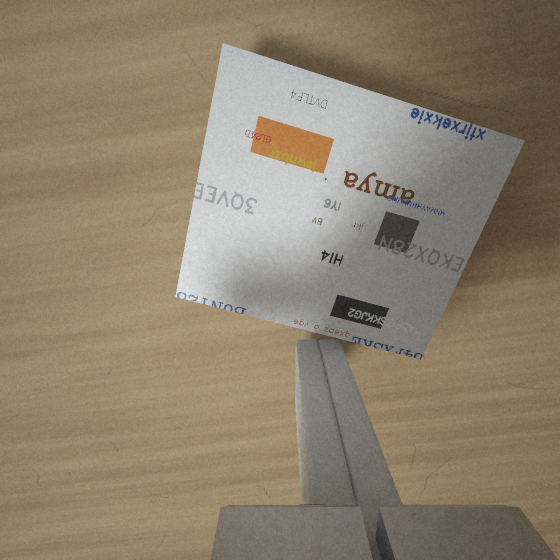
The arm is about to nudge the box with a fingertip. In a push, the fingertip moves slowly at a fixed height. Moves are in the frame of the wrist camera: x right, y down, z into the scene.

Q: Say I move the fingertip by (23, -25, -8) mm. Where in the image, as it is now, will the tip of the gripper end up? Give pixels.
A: (408, 283)

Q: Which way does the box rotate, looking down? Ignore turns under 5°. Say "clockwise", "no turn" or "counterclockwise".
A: counterclockwise

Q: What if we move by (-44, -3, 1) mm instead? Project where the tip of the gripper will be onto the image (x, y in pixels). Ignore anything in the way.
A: (167, 360)

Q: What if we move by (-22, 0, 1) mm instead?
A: (240, 369)

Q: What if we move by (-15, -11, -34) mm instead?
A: (255, 367)
